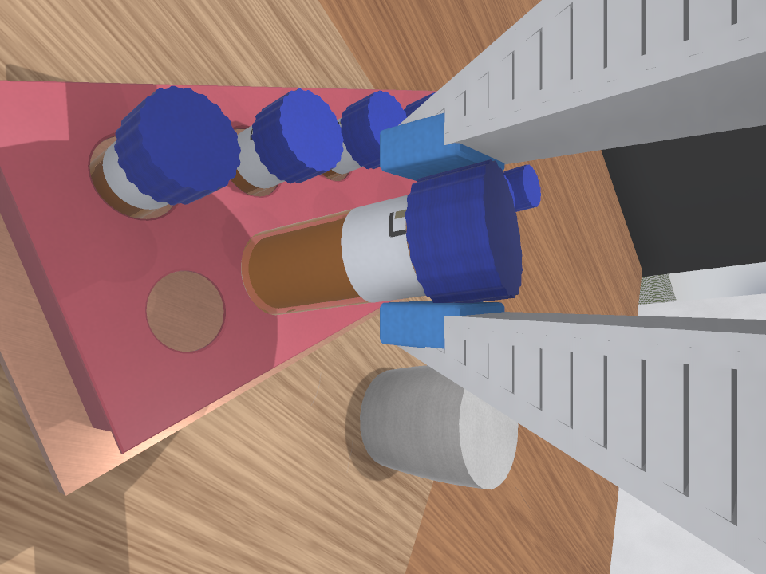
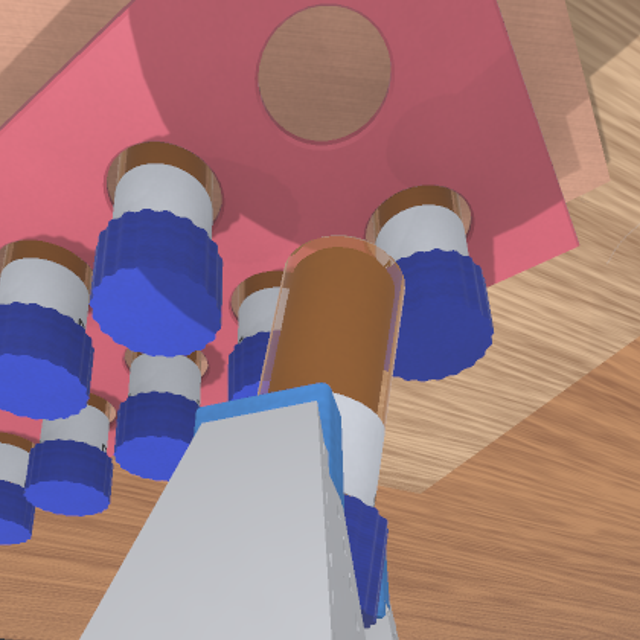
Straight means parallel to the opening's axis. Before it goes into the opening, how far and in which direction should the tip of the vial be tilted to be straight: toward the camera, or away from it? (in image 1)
12° away from the camera
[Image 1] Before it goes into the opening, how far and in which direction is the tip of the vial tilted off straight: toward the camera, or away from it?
12° toward the camera
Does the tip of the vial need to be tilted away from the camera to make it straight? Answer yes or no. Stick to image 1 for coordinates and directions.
yes
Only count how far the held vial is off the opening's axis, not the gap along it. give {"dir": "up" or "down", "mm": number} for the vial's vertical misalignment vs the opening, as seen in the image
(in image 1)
{"dir": "up", "mm": 4.5}
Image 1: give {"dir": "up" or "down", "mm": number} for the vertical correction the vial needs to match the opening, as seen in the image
{"dir": "down", "mm": 4.5}
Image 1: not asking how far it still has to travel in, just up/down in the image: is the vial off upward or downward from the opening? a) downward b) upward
b
